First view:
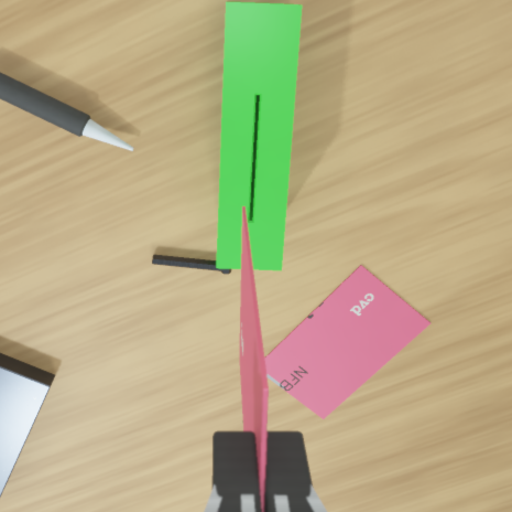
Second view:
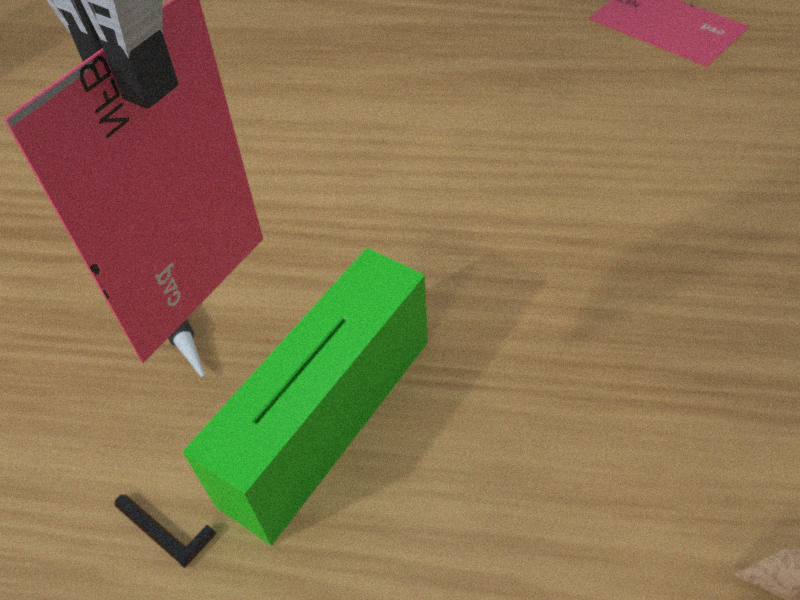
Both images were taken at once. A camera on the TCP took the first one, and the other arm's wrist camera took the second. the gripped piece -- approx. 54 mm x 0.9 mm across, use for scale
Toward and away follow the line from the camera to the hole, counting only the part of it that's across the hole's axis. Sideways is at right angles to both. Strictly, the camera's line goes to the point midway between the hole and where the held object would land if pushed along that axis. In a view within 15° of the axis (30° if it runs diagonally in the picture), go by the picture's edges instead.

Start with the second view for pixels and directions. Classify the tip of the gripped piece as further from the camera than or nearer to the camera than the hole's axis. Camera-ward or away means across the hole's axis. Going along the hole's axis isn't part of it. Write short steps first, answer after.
The second view: tip at [205, 297], hole at [302, 367]
The first view: tip at [242, 284], hole at [254, 160]
Let g be the gap along the axis, d the offset away from the second view's camera, and s the offset to the right in the second view
s ≈ -22.3 mm
In the second view it looks 28.1 mm out along the axis: 0.57 g + 0.82 d + 0.06 s = 28.1
In the first view it looks 39.0 mm out along the axis: 0.27 g - 0.68 d - 0.68 s = 39.0
Solving: g = 65.0 mm, d = -9.3 mm
Answer: Nearer
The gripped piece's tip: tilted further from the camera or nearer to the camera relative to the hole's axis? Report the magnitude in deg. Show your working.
If it were straight, the gripped piece would be seen about 42° from end-on
It's seen about 41° from end-on
Its back end leans 42 - 41 = 1° nearer to the camera, so its tip points further from the camera
Answer: 1° further
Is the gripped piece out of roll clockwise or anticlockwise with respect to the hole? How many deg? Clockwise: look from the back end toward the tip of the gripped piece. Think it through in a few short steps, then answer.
Across its tip, its midline runs from [145, 359] to [259, 241]
Matched to the hole, that would run from [144, 358] to [261, 242]
So it's rolled about 2° anticlockwise
Answer: 2° anticlockwise
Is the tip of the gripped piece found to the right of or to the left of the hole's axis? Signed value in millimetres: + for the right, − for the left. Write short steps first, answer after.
Tip at [205, 297], hole at [302, 367]
Gap along the axis ≈ 65.0 mm
Pushed straight in, it lands at [251, 407]
Its miss has a component of 61.1 px to the left
Scale that way ≈ 2.74 px/mm
Offset = 61.1 / 2.74 = 22.3 mm
Answer: -22.3
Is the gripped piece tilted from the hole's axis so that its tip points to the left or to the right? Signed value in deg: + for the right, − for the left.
-1
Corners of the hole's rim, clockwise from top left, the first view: [256, 96], [259, 97], [252, 219], [249, 219]
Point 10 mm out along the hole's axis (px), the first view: [255, 167]
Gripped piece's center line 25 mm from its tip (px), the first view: [245, 327]
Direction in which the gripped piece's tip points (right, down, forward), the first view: [0.00, -0.31, 0.95]
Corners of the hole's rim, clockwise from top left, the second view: [342, 318], [345, 320], [258, 421], [255, 419]
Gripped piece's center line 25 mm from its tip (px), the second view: [184, 241]
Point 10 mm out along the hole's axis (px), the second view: [297, 352]
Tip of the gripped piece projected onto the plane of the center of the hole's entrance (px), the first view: [239, 212]
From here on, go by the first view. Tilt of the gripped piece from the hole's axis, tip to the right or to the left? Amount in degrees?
1° left
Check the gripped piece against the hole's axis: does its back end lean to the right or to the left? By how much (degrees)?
1° right
